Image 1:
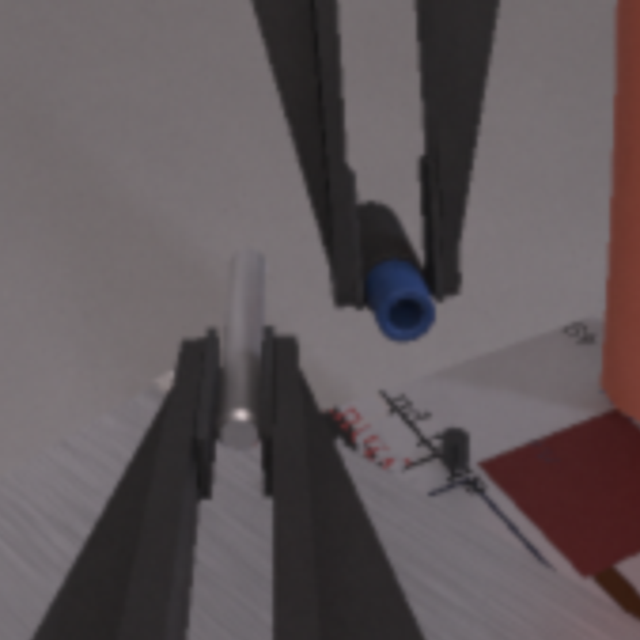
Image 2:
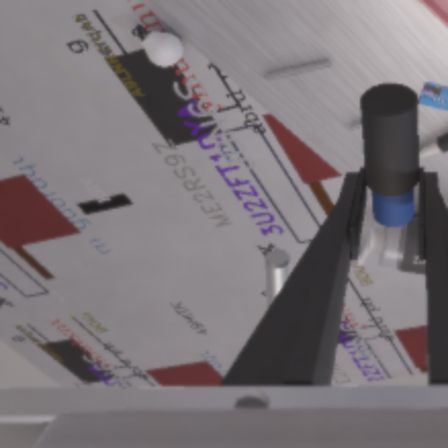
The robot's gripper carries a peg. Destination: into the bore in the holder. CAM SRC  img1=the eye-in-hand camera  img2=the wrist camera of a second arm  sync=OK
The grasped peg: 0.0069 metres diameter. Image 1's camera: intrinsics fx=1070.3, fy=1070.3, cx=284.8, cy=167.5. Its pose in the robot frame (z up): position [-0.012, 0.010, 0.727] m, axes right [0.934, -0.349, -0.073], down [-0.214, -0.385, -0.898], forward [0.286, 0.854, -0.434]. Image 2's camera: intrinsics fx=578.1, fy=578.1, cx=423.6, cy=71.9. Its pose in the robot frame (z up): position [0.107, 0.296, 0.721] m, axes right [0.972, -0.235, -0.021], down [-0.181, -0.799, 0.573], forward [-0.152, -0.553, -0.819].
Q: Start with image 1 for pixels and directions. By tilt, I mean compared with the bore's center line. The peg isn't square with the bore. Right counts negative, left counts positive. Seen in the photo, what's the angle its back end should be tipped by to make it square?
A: -5.4°
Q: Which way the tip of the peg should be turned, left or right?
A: It should be turned to the left.
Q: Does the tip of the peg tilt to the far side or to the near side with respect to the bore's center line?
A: Far side
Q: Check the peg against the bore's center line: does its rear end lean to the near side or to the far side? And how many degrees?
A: Near side, 3.0 deg
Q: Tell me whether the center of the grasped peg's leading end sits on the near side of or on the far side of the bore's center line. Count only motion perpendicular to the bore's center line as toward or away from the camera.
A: Near side
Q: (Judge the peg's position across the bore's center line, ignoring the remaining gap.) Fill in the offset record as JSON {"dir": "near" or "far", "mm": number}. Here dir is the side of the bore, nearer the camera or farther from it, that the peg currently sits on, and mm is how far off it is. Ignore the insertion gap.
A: {"dir": "near", "mm": 22.5}
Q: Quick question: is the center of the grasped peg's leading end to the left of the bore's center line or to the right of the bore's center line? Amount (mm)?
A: Left, 26.0 mm
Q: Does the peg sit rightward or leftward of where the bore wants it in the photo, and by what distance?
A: Leftward, 26.0 mm
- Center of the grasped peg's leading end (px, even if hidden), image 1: [248, 262]
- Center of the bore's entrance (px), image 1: [406, 317]
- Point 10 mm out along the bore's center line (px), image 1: [418, 343]
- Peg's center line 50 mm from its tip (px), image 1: [240, 410]
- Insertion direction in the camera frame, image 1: [-0.12, -0.37, 0.92]
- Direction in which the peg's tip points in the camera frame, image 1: [-0.01, -0.35, 0.94]
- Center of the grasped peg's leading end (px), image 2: [278, 256]
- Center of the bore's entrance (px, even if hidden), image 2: [393, 213]
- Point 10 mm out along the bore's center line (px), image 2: [394, 237]
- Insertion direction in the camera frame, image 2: [0.00, -0.85, -0.52]
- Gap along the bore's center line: 0.4 mm
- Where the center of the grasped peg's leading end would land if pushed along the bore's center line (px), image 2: [277, 256]
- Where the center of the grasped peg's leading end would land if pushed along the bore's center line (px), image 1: [247, 261]
